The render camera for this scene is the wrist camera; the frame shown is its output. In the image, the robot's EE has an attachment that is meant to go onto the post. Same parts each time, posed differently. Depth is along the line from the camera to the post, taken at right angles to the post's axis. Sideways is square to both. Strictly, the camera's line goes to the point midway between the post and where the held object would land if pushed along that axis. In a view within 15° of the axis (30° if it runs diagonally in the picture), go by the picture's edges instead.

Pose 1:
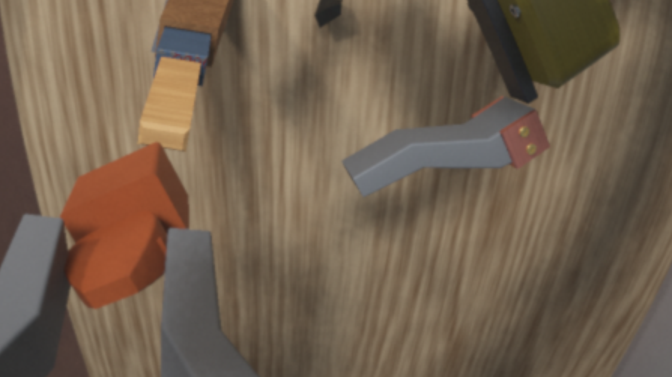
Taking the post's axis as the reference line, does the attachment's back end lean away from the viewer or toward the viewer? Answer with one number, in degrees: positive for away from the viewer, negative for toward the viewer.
-14.1
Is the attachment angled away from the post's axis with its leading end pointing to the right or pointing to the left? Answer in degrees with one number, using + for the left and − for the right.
1.5
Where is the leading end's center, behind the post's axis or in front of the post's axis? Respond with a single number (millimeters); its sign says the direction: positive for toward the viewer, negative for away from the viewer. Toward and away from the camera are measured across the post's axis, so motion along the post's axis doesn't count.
-3.5
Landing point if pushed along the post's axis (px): (145, 143)

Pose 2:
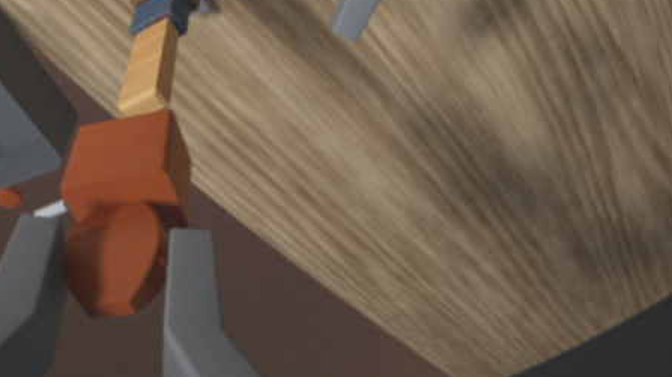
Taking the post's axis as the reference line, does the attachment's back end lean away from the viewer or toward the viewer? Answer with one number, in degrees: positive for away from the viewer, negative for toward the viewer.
0.0
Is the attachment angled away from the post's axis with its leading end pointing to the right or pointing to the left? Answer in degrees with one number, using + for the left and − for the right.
0.0
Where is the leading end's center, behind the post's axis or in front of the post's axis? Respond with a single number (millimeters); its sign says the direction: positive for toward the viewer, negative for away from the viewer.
13.8
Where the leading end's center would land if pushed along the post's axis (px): (149, 75)

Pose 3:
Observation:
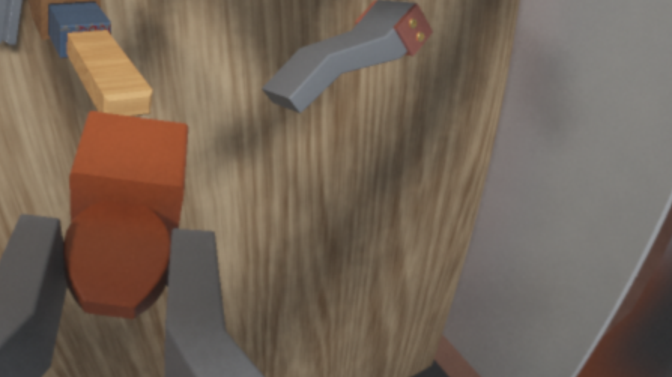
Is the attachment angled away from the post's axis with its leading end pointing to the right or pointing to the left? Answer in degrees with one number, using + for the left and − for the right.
-25.4
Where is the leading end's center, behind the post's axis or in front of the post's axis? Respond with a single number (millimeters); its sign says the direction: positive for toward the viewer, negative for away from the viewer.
4.5
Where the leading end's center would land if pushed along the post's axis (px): (111, 104)

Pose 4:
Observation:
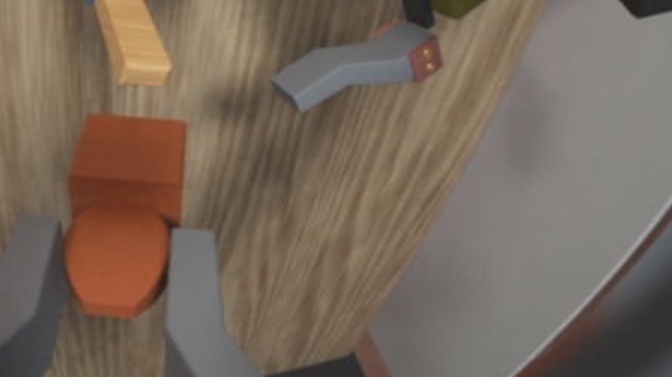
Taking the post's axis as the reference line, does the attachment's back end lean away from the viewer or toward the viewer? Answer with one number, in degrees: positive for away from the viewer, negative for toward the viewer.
-10.8
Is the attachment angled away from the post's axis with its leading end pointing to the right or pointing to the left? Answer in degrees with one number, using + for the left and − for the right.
-17.3
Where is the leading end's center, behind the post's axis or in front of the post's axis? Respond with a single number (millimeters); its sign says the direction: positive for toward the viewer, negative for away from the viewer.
5.4
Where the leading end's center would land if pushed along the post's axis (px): (114, 75)

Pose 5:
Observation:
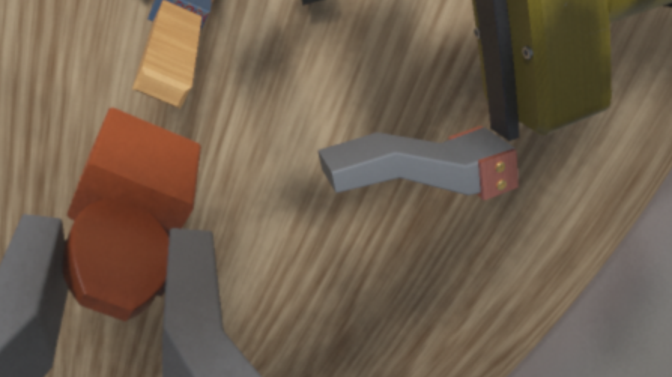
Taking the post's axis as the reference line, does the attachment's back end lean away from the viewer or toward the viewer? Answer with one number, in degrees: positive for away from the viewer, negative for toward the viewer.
-0.2
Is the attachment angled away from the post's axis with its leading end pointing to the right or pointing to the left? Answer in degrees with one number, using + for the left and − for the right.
-1.1
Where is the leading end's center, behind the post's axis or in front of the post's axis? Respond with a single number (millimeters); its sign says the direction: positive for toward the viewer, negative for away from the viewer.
-7.6
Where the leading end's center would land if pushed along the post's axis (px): (153, 110)

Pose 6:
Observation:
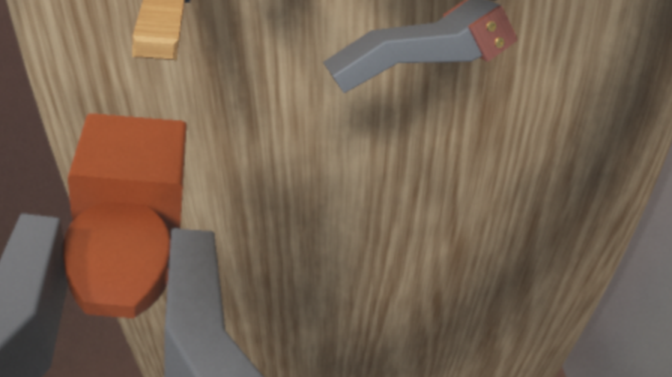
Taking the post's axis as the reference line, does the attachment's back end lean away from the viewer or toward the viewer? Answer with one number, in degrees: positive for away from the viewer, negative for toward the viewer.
0.0
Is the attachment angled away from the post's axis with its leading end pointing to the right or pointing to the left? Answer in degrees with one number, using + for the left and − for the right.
0.0
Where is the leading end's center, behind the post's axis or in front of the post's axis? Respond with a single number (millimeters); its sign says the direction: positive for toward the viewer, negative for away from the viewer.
0.0
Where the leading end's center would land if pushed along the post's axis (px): (154, 50)

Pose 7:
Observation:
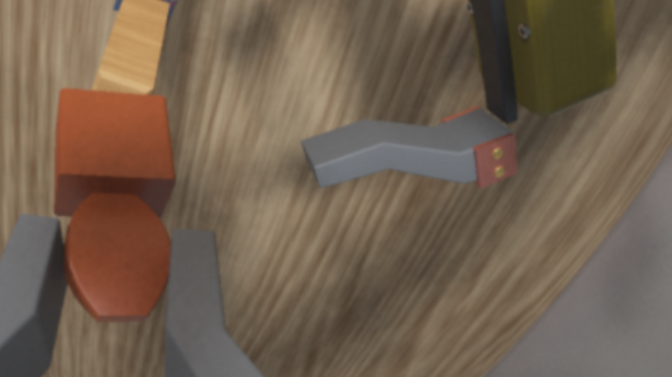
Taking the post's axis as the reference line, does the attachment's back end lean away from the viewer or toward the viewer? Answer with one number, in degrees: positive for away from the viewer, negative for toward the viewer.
12.0
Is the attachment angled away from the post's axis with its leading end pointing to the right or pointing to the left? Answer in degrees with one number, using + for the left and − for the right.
13.5
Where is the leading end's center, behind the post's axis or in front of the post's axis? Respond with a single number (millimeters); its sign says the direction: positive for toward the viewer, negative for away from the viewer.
0.3
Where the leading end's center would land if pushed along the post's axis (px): (115, 91)

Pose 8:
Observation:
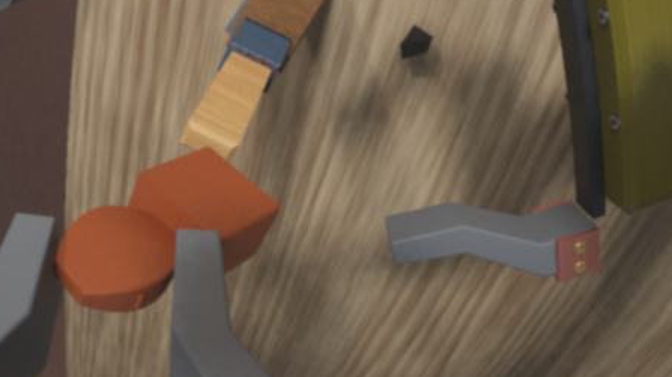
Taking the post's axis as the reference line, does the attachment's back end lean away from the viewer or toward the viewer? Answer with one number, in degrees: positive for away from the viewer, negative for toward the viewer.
-1.5
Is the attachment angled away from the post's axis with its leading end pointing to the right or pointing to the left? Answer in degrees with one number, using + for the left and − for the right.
-27.1
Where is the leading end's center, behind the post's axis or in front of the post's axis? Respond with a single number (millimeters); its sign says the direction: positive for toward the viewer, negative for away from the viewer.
-1.7
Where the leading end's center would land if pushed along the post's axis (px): (244, 168)
